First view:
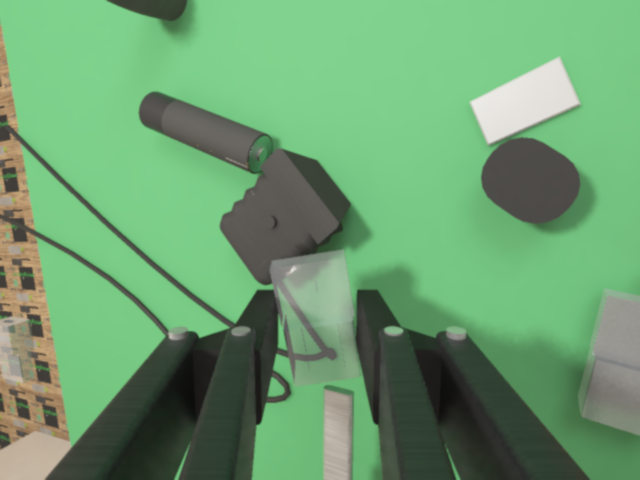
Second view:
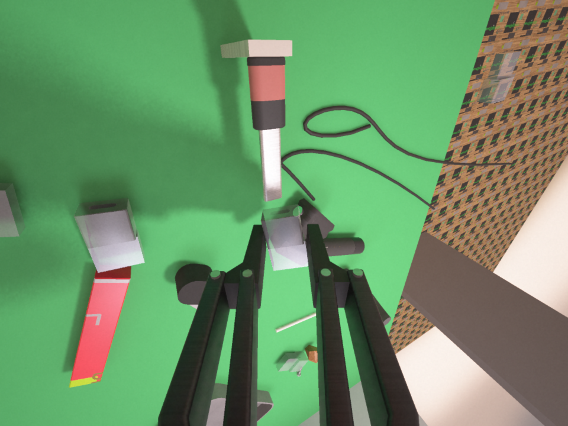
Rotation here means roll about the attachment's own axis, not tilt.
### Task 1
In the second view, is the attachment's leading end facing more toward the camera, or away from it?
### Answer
Toward
